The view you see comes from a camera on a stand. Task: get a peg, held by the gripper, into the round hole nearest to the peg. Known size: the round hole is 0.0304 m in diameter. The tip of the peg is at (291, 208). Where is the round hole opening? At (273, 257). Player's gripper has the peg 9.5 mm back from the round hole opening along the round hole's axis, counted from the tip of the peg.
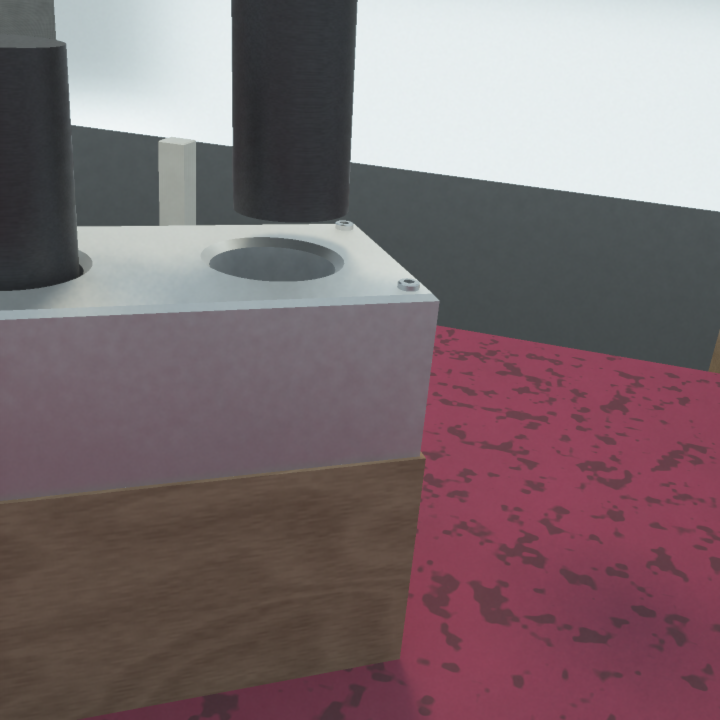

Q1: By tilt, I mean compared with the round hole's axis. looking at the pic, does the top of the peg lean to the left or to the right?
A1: left
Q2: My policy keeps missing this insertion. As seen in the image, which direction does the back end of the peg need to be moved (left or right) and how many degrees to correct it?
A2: Right, 2 degrees
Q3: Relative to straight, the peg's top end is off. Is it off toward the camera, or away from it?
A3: away
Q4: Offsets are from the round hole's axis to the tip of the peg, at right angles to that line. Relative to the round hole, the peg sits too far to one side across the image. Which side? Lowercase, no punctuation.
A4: right
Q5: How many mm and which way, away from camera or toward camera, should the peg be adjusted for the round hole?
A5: 10.9 mm toward the camera.
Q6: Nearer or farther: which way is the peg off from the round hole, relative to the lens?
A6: Farther
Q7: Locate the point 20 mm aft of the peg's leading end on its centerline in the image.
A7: (292, 125)
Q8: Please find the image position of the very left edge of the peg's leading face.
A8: (233, 206)
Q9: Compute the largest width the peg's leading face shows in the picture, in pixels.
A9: 115 px
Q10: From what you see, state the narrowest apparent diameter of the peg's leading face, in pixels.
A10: 26 px
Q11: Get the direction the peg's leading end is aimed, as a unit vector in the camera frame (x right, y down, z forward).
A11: [-0.05, 0.92, 0.39]
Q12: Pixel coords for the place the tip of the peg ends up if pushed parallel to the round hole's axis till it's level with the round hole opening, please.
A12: (289, 245)
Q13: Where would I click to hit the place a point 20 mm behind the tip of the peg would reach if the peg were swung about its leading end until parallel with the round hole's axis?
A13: (295, 126)
